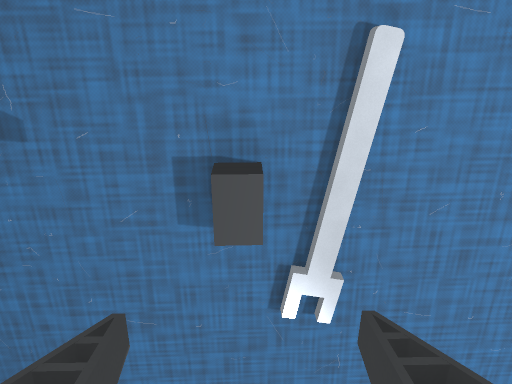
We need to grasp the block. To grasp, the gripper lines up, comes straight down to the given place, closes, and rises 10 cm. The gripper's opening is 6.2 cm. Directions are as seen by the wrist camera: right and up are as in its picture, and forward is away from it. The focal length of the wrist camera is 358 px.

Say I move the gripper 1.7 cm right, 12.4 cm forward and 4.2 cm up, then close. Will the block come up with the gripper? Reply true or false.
false

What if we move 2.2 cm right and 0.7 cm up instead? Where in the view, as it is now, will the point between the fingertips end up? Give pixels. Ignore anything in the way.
(328, 301)
